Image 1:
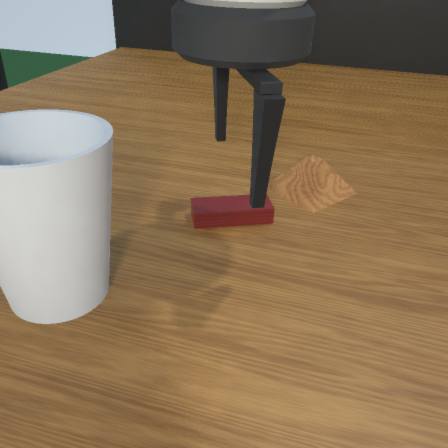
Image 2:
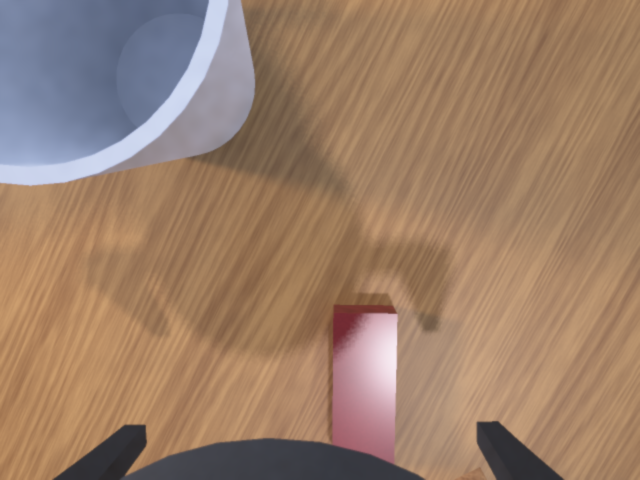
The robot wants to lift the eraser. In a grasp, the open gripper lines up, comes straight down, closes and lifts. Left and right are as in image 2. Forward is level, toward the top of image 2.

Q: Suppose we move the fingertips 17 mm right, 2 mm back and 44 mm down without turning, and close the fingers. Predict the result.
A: It's held firmly, and lifts cleanly.

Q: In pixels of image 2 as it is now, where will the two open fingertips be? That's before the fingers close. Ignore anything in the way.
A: [233, 381] and [487, 378]

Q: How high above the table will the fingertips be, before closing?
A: 5 mm

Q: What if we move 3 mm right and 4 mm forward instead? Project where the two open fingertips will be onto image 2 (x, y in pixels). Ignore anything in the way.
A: [155, 420] and [487, 417]
